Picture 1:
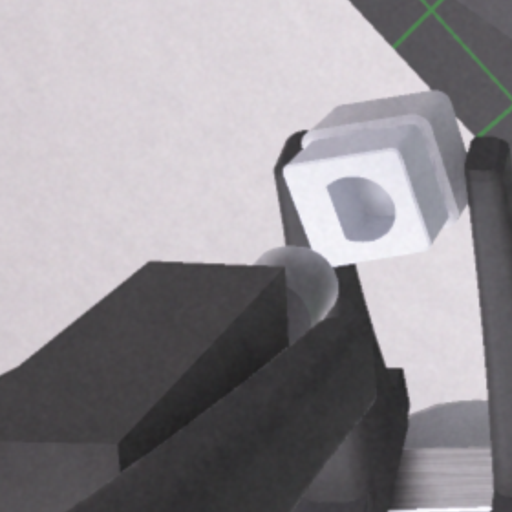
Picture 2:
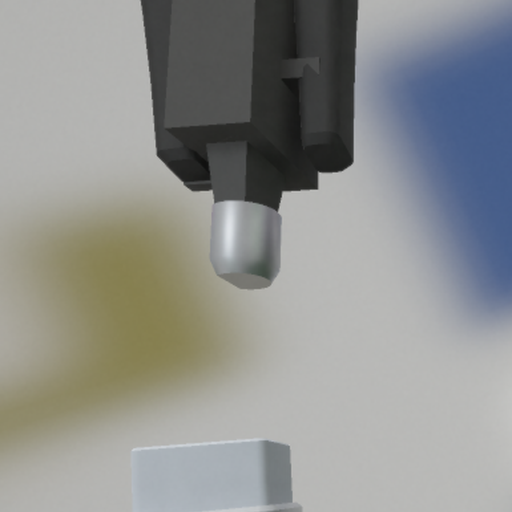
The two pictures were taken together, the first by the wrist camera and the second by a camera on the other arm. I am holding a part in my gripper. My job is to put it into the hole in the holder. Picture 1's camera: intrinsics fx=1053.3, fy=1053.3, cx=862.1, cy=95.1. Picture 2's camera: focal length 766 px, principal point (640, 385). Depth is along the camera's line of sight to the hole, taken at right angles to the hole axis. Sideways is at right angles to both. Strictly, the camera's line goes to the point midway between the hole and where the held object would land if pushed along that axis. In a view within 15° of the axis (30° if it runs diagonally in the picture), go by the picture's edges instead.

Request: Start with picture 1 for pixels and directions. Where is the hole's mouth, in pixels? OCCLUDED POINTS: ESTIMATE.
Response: (357, 209)
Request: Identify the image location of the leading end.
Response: (300, 276)
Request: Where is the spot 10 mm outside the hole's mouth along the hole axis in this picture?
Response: (333, 239)
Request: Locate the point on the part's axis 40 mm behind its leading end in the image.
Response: (145, 450)
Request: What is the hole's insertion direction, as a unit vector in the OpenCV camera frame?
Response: [-0.07, -0.35, 0.93]
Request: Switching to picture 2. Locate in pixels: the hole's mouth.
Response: (217, 445)
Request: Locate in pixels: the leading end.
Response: (243, 281)
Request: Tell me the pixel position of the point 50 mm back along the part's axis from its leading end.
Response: (253, 27)
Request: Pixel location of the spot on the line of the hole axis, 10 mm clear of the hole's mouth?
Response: (214, 386)
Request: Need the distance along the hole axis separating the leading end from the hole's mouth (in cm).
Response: 2.9 cm
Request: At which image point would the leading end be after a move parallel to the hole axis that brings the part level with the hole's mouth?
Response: (250, 444)
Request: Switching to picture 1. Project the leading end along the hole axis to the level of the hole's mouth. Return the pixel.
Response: (375, 185)
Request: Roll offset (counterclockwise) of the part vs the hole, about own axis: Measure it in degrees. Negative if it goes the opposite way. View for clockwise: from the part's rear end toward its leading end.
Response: -15
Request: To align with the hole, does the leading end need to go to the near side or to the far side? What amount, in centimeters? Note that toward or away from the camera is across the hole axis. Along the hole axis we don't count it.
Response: Far side, 0.6 cm
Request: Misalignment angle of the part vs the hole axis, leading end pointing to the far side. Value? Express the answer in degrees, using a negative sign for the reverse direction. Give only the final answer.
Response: 5
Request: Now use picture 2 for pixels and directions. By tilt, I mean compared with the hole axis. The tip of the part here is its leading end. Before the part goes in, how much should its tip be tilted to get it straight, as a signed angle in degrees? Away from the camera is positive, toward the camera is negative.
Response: +3°
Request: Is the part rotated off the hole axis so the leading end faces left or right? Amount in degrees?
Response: Left, 4°
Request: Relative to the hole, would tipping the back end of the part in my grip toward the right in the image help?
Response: No
